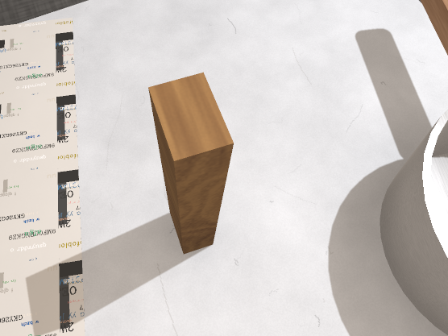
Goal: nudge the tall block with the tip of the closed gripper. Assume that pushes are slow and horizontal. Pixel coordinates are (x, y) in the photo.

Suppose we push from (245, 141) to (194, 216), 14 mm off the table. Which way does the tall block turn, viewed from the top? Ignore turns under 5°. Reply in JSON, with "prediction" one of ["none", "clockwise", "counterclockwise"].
{"prediction": "counterclockwise"}
